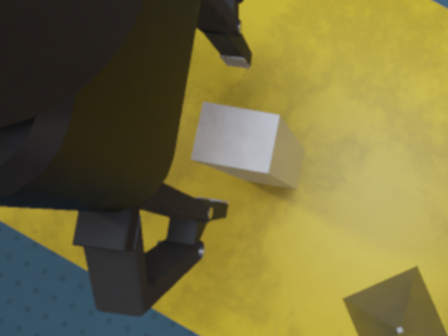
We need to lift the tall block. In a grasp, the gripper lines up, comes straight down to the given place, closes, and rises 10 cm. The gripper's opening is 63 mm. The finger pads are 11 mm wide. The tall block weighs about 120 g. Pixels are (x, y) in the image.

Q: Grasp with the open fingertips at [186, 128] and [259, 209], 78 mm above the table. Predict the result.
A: It slips out as the fingers close.
